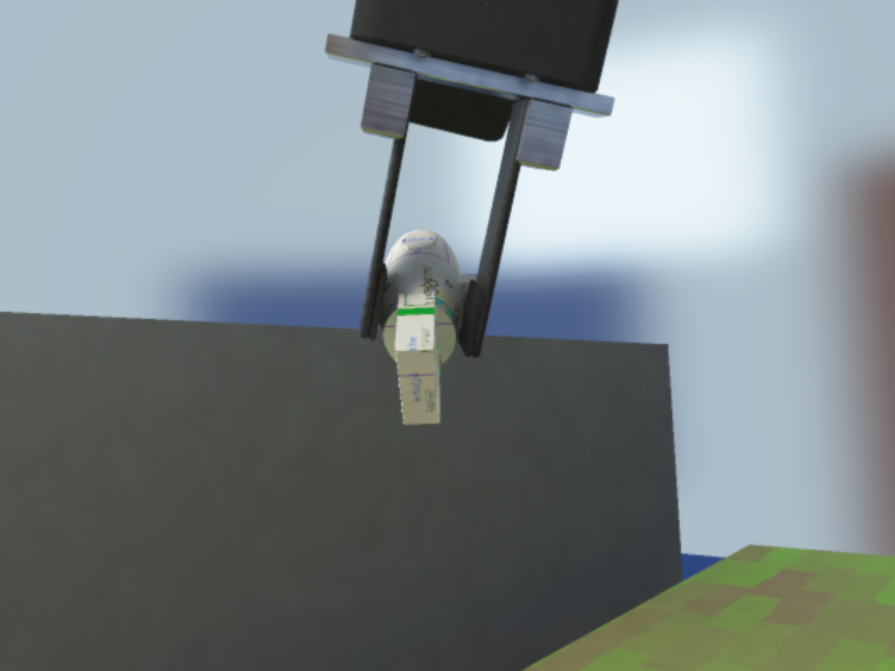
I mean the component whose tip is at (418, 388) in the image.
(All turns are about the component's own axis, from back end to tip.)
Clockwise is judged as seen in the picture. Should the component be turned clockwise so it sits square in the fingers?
yes

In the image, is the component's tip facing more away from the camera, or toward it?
toward

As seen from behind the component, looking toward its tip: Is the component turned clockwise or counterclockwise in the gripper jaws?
clockwise
